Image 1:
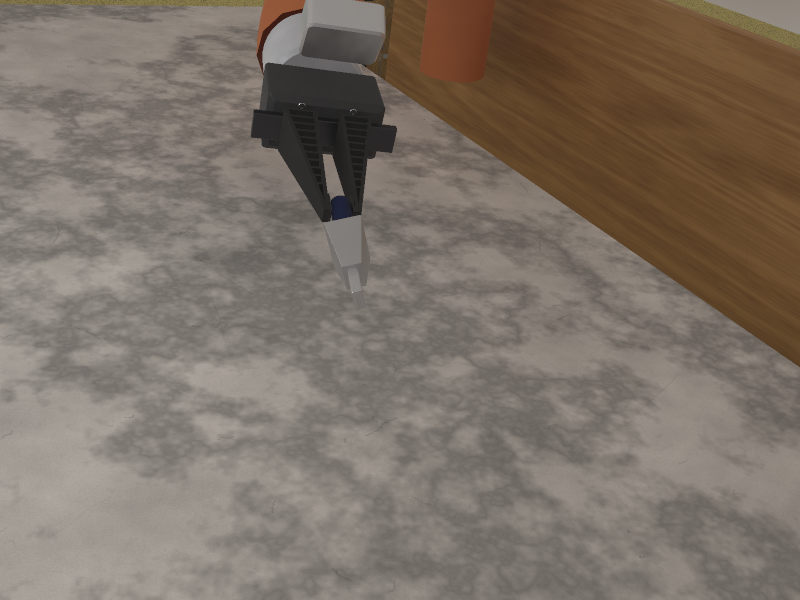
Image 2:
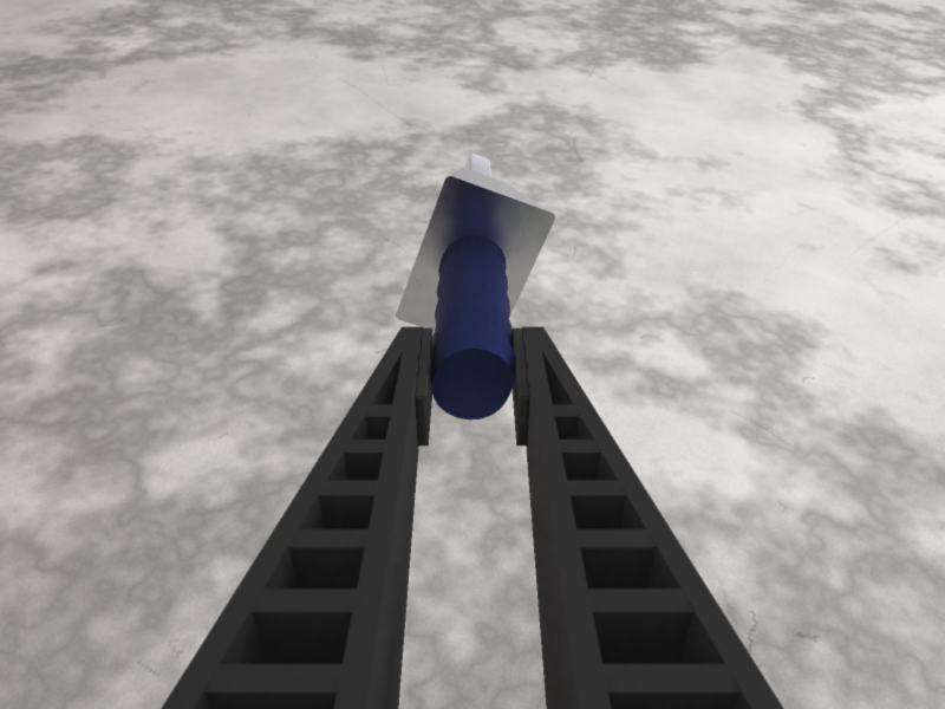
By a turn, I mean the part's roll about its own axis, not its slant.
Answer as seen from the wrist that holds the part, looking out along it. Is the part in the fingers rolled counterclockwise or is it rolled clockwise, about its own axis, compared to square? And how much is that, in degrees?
Clockwise, 21 deg

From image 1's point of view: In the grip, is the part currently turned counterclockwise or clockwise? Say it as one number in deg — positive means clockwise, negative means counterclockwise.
-21

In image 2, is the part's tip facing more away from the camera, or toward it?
Away

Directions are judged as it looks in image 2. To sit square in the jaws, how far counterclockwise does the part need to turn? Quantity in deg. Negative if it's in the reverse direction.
21
